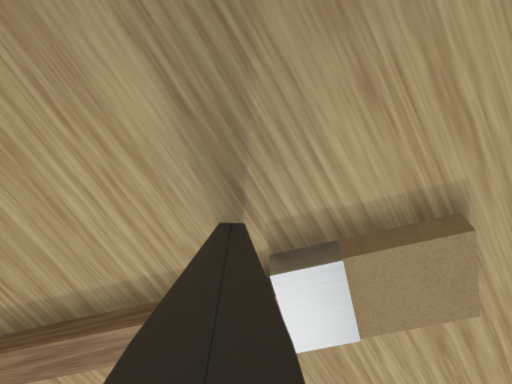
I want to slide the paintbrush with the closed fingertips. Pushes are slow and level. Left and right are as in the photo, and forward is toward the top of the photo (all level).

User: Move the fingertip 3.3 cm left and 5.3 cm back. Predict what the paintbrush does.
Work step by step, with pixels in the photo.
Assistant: The push goes from (232, 235) to (156, 343).
In the photo, it goes mostly down.
The center of mass is at (257, 309).
The push's line passes left of the center of mass.
Pushing down, left of the center of mass, turns it counterclockwise.
Answer: It slides, and turns counterclockwise by about 15° (seen from above).

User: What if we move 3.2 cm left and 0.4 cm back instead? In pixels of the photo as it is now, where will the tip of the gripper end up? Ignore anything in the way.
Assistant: (145, 245)

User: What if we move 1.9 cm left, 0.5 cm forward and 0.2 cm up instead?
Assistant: (177, 226)

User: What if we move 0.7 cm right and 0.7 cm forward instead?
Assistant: (253, 219)
